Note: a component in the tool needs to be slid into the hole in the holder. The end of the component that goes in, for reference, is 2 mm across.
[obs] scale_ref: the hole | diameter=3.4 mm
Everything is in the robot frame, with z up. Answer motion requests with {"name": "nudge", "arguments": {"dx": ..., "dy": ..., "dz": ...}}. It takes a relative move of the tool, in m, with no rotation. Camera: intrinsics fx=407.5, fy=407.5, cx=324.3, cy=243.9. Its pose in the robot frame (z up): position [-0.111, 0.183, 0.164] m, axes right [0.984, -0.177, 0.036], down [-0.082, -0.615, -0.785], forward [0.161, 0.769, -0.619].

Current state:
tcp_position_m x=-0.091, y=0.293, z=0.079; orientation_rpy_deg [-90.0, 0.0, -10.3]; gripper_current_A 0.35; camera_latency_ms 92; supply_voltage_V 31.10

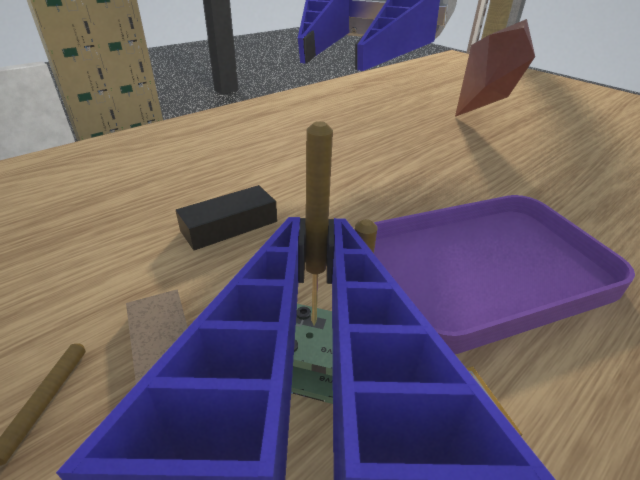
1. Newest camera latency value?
92 ms

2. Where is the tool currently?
x=-0.091, y=0.293, z=0.079
